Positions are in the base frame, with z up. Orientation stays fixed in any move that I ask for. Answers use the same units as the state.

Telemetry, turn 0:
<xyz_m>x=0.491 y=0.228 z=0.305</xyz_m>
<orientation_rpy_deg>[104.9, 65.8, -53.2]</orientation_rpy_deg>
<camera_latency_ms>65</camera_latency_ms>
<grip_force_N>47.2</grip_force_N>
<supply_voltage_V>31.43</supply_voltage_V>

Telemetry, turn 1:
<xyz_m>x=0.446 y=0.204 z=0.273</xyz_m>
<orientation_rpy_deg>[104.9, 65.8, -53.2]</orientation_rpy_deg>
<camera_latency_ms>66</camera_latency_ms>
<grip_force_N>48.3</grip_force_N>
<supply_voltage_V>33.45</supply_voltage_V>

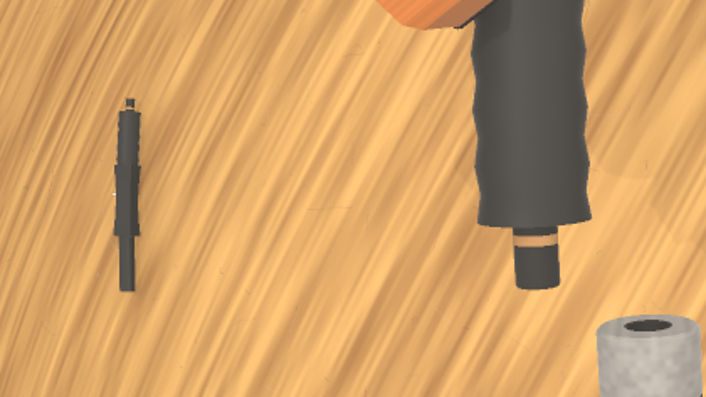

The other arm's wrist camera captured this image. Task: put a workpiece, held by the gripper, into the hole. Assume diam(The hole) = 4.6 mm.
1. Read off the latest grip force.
48.3 N

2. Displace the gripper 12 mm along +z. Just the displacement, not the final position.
x=0.000 y=0.000 z=0.012
